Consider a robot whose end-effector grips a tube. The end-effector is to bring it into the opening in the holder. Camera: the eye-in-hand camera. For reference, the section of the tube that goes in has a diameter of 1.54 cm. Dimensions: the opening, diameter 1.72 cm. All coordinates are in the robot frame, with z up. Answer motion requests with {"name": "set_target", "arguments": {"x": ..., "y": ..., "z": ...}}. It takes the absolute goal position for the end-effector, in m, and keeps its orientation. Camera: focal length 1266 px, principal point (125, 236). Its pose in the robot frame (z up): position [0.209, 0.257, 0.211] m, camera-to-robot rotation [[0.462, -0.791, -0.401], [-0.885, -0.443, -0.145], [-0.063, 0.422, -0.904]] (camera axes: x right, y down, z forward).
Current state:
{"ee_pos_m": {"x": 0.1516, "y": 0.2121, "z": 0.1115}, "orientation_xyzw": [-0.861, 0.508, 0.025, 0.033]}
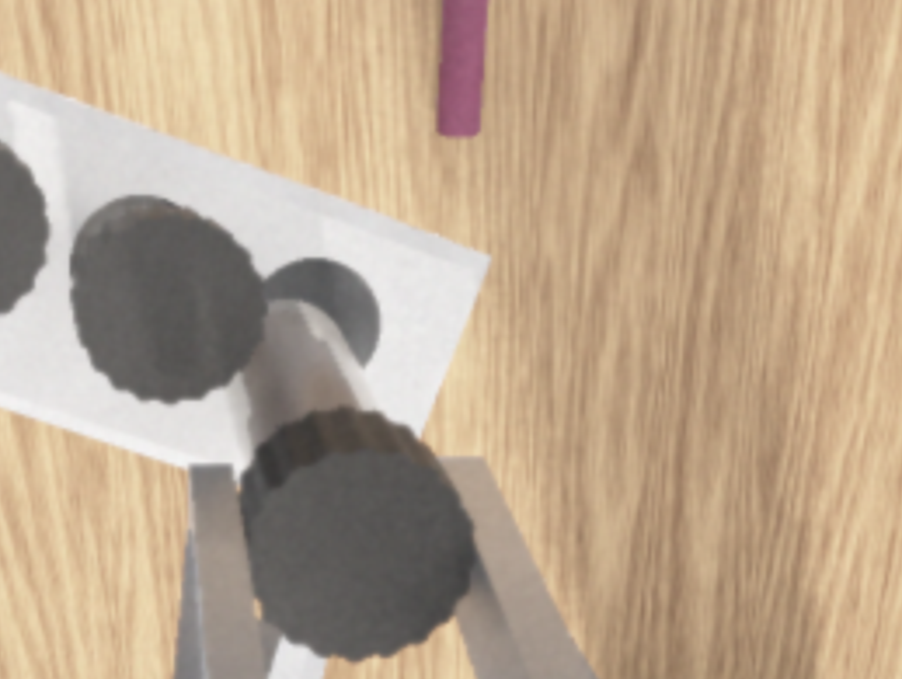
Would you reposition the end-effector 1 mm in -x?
{"name": "set_target", "arguments": {"x": 0.1506, "y": 0.2121, "z": 0.1115}}
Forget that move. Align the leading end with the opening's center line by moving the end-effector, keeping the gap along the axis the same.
{"name": "set_target", "arguments": {"x": 0.1563, "y": 0.2097, "z": 0.1098}}
